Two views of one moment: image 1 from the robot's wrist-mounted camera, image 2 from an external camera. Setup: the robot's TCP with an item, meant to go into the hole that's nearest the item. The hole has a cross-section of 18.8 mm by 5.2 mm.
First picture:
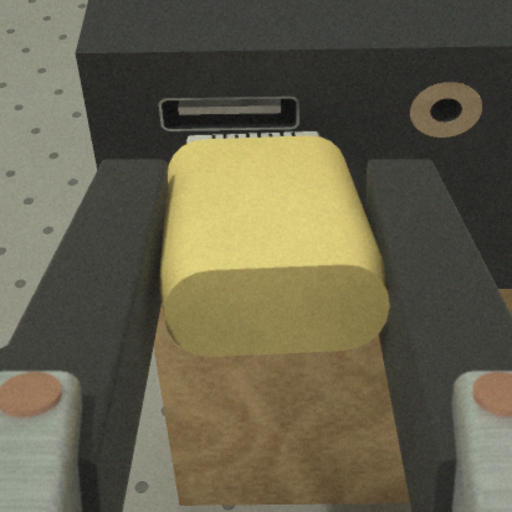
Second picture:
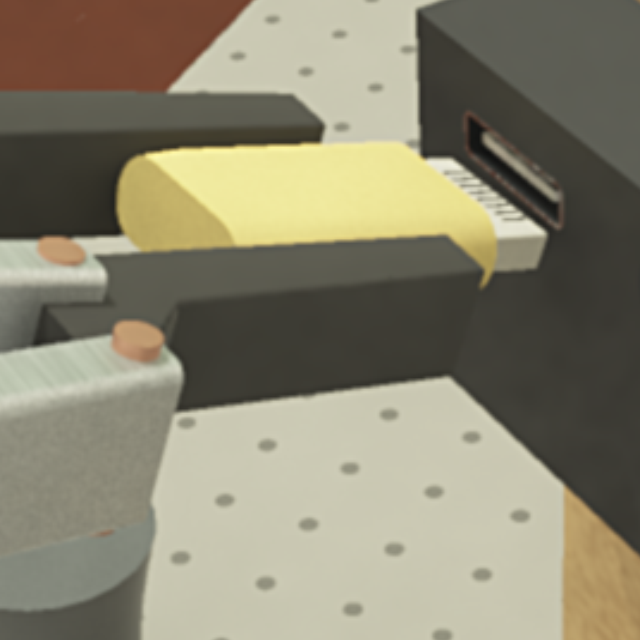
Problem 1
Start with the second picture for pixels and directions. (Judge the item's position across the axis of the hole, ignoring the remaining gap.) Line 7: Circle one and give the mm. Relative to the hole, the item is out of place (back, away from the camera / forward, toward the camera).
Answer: Forward, toward the camera, 1.2 mm
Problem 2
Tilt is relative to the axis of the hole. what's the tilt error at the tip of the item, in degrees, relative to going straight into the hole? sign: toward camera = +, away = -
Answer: -17°
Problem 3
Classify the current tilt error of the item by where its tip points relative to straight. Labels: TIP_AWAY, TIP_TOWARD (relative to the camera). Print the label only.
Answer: TIP_AWAY
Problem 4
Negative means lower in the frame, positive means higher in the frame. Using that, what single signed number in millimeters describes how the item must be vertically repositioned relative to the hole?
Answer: +3.7 mm
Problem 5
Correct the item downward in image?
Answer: No
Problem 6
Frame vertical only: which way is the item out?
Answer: Toward the bottom
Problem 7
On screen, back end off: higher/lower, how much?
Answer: Higher, 13°
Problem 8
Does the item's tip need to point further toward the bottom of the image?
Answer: No
